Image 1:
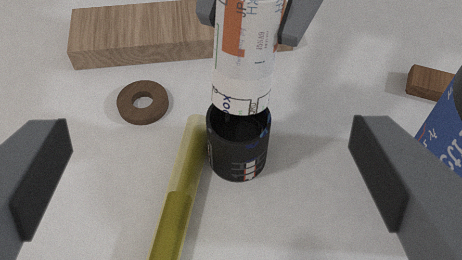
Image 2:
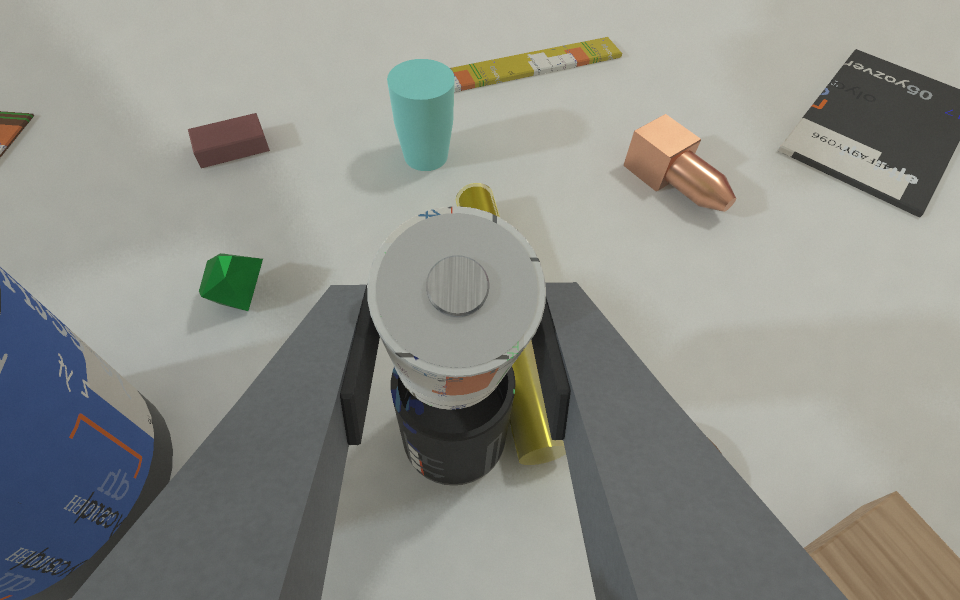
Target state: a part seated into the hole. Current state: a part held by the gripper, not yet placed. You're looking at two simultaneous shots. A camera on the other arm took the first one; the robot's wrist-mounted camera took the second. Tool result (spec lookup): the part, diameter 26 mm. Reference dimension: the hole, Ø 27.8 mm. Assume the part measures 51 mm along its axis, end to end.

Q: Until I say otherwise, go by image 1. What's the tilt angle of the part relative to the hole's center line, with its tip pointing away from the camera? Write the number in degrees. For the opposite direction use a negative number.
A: -18
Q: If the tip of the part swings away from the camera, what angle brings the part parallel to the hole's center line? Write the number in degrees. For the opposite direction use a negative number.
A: 18
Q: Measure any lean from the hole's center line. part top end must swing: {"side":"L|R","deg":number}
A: {"side":"L","deg":4}
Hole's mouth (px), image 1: [238, 117]
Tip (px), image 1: [239, 98]
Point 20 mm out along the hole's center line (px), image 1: [239, 90]
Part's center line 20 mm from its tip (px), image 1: [244, 59]
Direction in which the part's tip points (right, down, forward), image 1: [-0.08, 0.78, 0.62]
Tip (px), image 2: [451, 352]
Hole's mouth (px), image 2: [453, 380]
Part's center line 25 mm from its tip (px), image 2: [453, 327]
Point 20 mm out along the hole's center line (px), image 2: [452, 340]
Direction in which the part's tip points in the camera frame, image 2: [-0.07, 0.28, 0.96]
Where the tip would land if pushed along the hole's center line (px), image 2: [452, 380]
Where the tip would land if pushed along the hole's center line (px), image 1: [239, 117]
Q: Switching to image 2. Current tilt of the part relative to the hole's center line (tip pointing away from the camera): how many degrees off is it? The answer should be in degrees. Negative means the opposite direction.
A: 18
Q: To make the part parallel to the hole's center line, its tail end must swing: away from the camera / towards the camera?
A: Away
